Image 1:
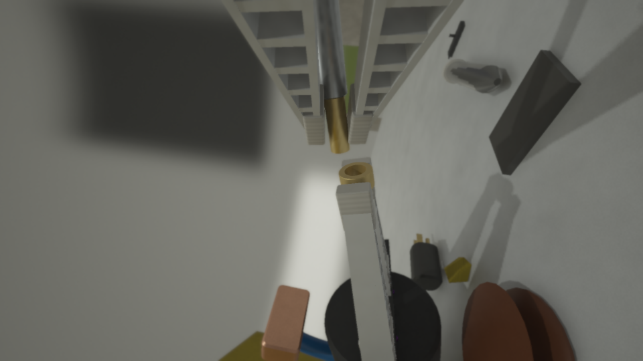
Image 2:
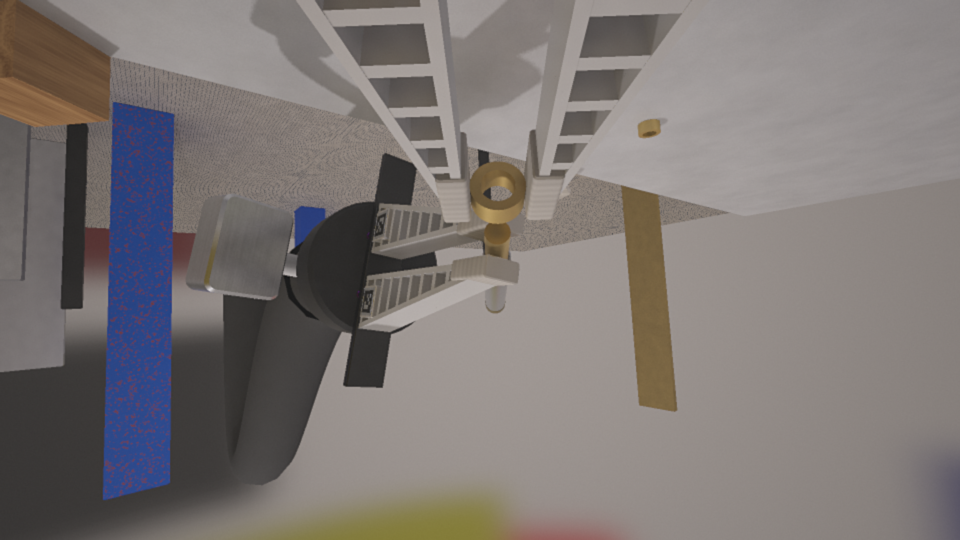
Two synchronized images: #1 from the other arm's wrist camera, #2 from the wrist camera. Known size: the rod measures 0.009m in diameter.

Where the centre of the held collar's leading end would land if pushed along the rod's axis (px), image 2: [497, 215]
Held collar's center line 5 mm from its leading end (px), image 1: [356, 178]
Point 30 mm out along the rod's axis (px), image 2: [498, 189]
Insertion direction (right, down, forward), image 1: [-0.15, -0.85, -0.51]
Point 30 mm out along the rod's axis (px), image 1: [346, 201]
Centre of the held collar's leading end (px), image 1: [355, 170]
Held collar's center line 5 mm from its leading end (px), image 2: [497, 191]
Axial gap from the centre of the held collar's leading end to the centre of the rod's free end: 11.4 mm
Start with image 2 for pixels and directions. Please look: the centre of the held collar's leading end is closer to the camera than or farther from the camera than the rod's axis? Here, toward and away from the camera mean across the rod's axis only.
Farther
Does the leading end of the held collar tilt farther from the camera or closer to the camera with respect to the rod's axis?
Closer
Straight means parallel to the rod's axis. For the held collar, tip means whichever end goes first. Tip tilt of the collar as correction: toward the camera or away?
As correction, the tip should be tilted 4° away from the camera.
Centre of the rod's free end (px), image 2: [497, 232]
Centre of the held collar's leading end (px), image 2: [497, 200]
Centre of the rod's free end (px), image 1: [340, 149]
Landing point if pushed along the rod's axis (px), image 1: [353, 148]
